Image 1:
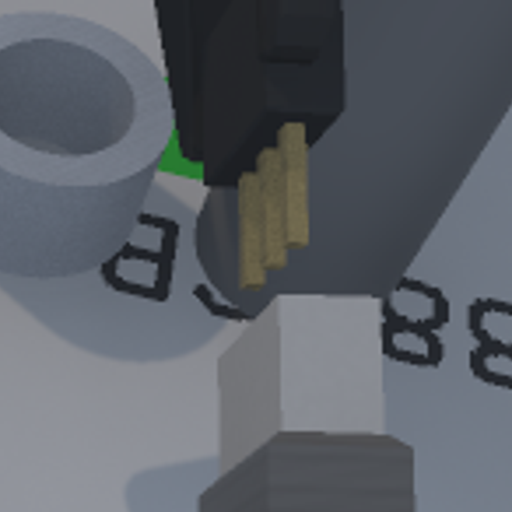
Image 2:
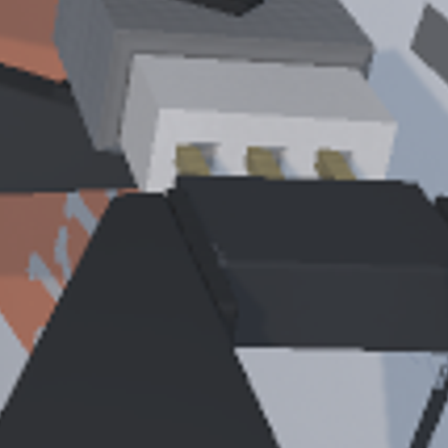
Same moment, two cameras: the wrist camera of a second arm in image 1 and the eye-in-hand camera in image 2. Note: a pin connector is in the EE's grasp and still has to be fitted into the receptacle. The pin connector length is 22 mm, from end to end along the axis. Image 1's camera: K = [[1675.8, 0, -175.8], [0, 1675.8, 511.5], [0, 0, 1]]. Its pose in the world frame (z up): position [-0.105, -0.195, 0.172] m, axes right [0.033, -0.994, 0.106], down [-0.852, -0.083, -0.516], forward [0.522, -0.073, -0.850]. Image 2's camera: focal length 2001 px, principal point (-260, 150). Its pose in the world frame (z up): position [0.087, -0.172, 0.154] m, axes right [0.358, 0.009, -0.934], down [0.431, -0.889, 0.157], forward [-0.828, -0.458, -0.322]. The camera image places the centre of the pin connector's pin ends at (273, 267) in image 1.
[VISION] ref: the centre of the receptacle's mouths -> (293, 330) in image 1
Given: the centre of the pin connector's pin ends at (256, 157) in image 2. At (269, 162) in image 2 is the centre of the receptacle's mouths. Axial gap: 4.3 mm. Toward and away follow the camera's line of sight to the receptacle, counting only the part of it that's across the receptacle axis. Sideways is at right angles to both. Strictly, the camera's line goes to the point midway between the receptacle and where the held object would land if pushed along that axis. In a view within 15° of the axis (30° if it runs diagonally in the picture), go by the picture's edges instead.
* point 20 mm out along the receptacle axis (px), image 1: (288, 94)
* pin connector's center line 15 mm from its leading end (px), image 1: (269, 87)
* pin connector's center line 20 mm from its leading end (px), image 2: (329, 291)
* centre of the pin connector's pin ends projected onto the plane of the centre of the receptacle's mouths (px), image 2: (242, 132)
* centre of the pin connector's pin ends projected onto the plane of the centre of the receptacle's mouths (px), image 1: (274, 319)
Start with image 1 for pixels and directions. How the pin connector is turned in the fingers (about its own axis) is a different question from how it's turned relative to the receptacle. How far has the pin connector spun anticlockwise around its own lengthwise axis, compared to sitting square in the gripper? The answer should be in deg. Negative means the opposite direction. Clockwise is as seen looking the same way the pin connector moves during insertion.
0
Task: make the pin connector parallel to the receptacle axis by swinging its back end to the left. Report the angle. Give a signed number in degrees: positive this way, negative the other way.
0
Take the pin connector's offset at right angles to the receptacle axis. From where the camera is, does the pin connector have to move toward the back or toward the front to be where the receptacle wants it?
back
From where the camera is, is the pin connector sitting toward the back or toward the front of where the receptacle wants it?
front
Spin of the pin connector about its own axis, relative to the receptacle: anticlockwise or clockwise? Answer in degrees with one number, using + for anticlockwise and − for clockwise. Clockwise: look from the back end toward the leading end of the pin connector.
+2
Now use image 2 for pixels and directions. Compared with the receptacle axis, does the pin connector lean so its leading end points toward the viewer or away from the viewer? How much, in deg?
0°
